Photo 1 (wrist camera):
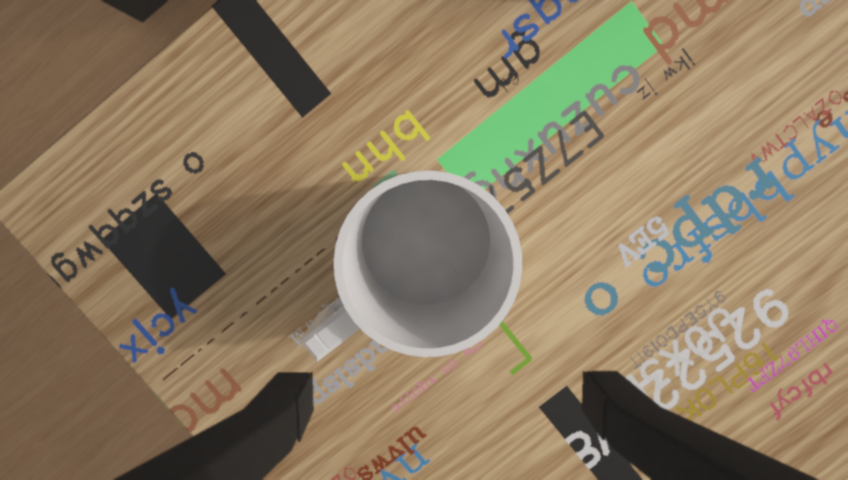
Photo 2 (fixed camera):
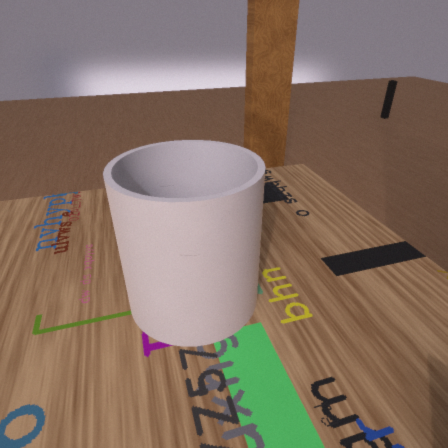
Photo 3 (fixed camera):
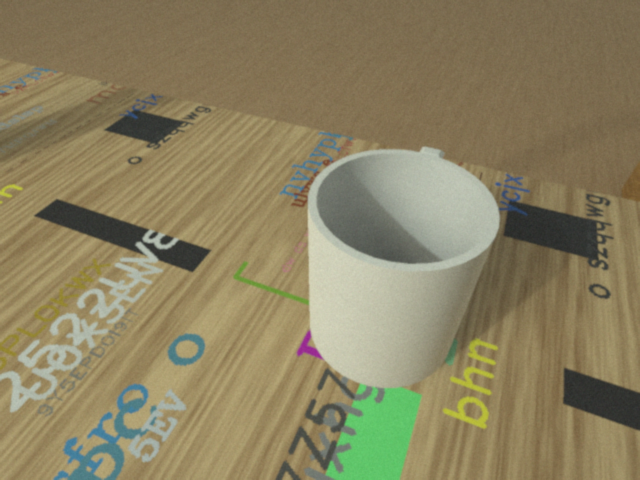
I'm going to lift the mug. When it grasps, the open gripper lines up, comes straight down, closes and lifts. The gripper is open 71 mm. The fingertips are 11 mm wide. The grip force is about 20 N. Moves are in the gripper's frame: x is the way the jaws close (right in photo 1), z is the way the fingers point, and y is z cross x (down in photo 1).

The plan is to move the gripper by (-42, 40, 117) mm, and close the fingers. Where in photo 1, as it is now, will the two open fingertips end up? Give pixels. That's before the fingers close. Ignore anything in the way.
(269, 380) and (421, 380)

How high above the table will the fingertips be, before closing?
55 mm

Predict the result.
The fingers miss it, and close on air.

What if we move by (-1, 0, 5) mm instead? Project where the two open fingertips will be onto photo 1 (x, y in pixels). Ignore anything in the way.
(314, 384) and (574, 383)

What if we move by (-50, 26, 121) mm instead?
(253, 349) and (404, 349)

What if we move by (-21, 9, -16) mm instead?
(215, 453) and (512, 452)

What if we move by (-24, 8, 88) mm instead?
(293, 330) and (465, 329)
